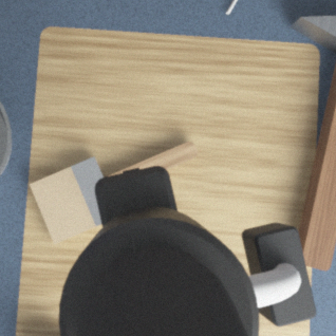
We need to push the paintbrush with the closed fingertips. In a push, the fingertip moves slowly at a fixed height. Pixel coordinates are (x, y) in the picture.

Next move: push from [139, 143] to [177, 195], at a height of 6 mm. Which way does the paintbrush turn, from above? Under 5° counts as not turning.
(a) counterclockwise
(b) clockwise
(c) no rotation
b
